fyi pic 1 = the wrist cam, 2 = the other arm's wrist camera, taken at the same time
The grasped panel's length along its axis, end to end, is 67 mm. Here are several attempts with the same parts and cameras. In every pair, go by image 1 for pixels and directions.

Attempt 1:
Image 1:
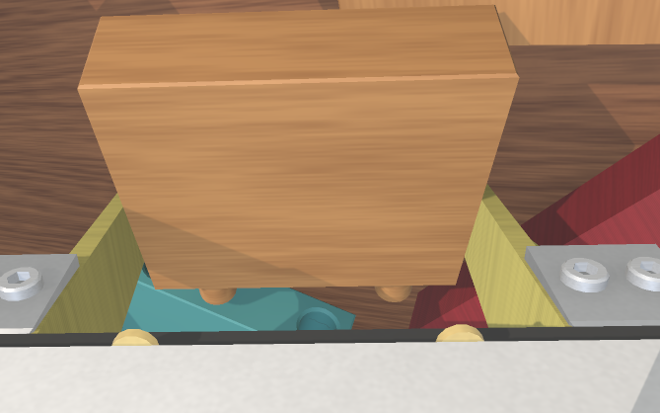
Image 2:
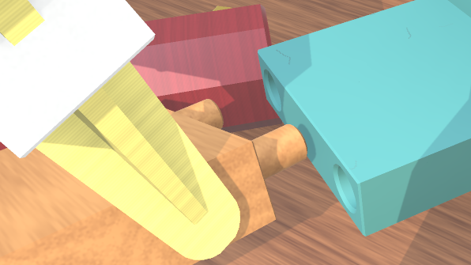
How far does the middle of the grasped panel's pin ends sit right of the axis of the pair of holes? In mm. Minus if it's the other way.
14

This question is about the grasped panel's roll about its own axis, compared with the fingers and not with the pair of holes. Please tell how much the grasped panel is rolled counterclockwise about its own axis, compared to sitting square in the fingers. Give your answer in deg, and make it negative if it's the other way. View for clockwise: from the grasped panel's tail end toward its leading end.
0
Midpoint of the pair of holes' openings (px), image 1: (240, 294)
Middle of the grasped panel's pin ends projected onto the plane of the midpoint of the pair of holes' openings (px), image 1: (298, 305)
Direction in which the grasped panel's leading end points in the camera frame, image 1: [0.04, 0.62, 0.78]

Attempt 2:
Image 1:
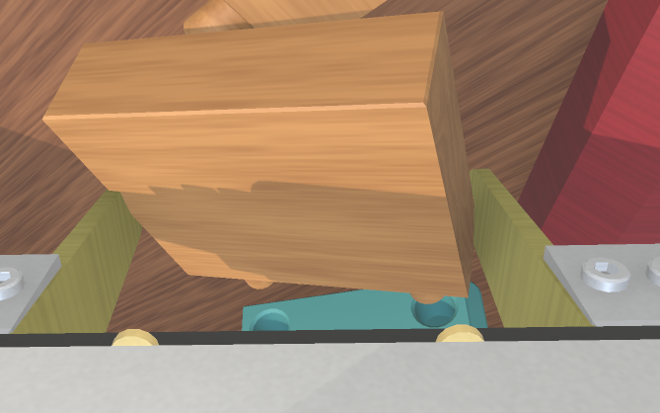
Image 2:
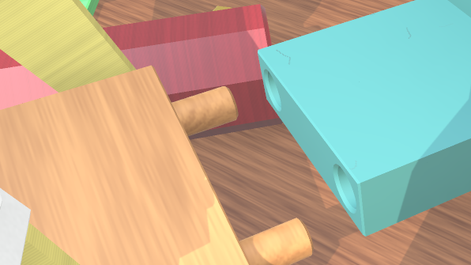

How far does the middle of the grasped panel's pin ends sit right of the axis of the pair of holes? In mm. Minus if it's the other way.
2

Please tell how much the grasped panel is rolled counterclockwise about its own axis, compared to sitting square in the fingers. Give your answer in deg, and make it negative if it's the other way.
-14

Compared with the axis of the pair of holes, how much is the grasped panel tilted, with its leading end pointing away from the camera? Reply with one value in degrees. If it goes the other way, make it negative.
1
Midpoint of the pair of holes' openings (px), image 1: (349, 317)
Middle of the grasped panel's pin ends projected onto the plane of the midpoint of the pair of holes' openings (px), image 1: (350, 300)
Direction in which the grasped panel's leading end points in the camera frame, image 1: [0.31, 0.54, 0.78]

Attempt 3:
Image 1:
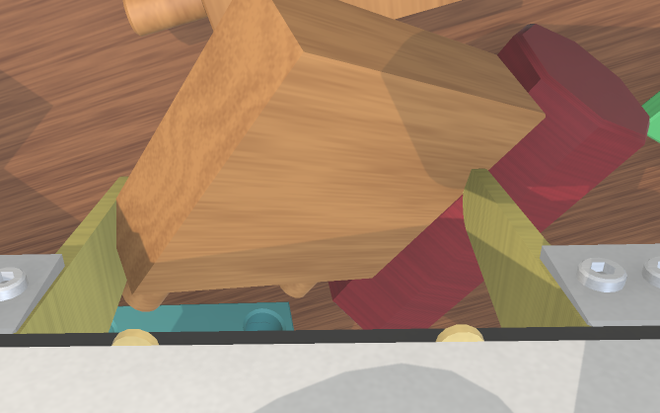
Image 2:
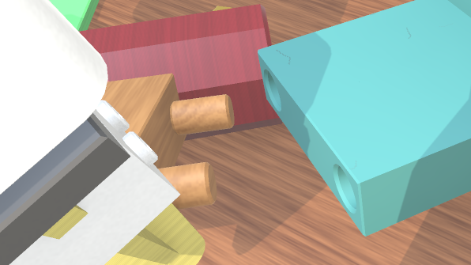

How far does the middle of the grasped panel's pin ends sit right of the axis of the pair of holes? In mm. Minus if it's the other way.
7

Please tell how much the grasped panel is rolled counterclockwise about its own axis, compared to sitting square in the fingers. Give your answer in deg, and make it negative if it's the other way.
29

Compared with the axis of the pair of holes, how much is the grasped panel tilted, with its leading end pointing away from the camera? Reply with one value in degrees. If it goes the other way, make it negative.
-6
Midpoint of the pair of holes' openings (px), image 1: (182, 330)
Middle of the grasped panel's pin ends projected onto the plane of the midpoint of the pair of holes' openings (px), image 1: (214, 328)
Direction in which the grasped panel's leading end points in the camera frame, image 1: [-0.53, 0.62, 0.58]

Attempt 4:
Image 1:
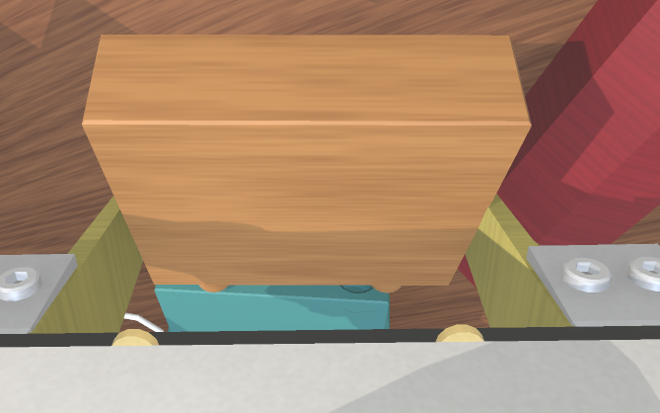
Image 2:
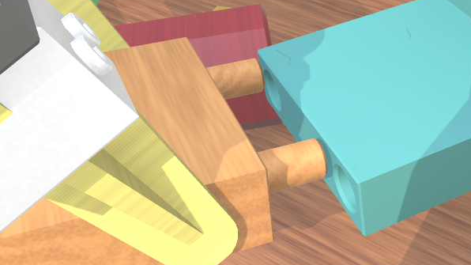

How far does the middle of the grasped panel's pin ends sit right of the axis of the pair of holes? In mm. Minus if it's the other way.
6

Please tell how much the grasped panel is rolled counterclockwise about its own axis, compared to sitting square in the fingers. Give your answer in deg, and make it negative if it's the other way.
0

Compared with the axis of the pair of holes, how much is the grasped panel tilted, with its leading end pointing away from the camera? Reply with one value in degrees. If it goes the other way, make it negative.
6
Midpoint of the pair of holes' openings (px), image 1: (273, 268)
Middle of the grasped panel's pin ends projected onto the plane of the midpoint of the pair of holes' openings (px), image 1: (300, 279)
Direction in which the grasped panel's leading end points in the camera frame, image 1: [0.00, 0.50, 0.86]

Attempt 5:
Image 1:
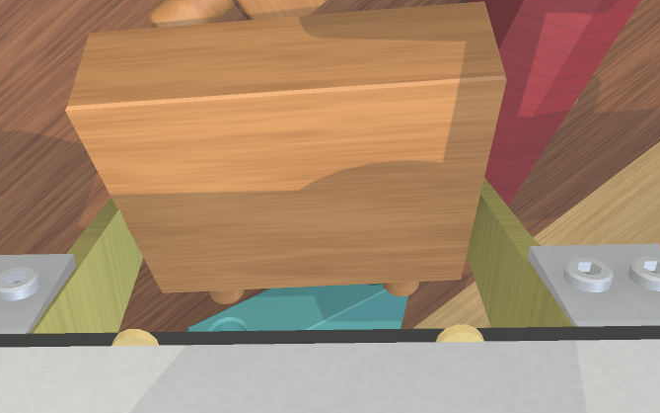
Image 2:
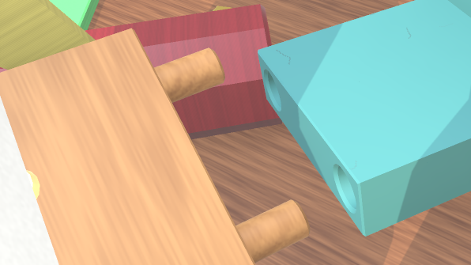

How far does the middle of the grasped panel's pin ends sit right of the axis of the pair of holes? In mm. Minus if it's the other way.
2

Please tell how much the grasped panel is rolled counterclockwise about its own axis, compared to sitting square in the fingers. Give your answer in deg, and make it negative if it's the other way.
0

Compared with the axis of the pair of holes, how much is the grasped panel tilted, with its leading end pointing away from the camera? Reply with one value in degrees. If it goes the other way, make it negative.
1
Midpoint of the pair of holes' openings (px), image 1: (302, 301)
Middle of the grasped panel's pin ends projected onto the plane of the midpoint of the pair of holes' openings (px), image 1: (312, 306)
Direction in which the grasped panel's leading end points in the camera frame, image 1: [0.10, 0.59, 0.80]

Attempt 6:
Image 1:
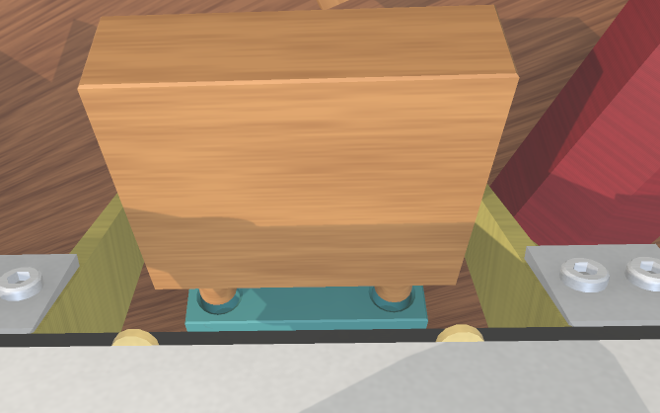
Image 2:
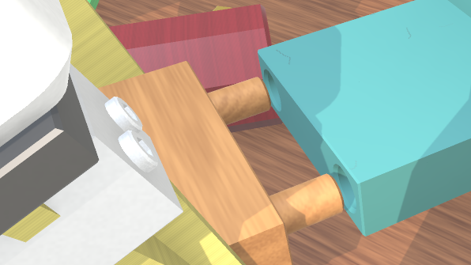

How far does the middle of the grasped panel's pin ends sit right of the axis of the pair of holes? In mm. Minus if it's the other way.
0

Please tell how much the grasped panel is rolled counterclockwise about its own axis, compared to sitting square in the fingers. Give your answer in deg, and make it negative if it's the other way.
0

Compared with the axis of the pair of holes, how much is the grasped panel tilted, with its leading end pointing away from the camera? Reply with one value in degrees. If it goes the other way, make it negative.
0
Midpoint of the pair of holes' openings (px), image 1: (305, 293)
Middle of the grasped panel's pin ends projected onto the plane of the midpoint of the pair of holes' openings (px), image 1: (305, 293)
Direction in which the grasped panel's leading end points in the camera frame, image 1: [0.04, 0.62, 0.78]
